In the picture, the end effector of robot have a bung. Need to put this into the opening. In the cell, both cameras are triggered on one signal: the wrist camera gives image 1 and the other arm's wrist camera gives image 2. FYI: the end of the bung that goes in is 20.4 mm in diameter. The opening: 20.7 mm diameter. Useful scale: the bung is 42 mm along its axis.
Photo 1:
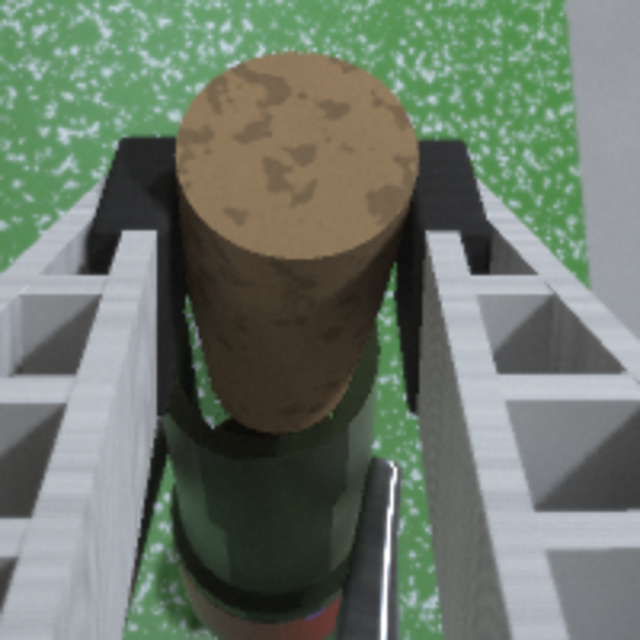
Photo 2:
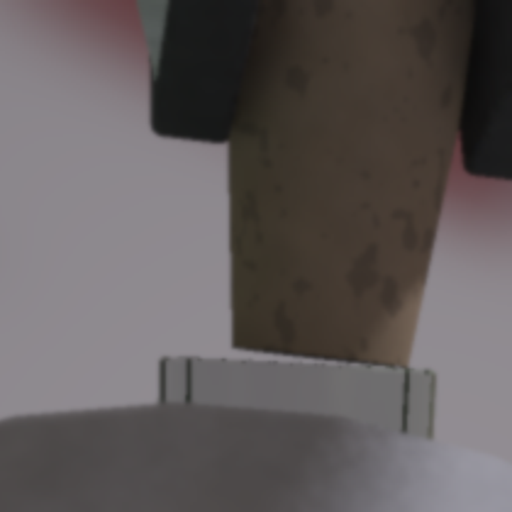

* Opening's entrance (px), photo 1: (266, 344)
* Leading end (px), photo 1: (280, 360)
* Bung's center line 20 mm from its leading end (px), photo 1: (287, 269)
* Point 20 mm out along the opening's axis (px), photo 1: (261, 253)
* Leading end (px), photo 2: (320, 357)
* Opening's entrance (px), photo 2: (299, 363)
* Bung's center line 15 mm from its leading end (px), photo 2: (336, 185)
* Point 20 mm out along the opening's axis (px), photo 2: (306, 133)
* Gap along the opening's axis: 1 mm
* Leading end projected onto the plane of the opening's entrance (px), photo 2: (320, 364)
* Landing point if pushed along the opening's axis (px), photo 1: (280, 362)
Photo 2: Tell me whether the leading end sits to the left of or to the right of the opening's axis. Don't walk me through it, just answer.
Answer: Right
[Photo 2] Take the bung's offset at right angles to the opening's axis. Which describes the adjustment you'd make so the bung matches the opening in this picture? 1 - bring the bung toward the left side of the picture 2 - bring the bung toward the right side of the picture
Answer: 1
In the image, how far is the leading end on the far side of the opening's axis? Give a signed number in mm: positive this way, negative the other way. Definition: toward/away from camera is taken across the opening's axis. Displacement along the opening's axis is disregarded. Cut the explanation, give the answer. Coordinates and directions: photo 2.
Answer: -2
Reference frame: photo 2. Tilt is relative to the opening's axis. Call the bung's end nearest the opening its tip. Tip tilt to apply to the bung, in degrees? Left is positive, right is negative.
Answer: -3°
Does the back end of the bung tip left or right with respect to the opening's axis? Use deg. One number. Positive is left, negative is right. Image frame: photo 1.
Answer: -3
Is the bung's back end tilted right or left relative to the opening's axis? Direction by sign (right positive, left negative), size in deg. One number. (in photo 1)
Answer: 3
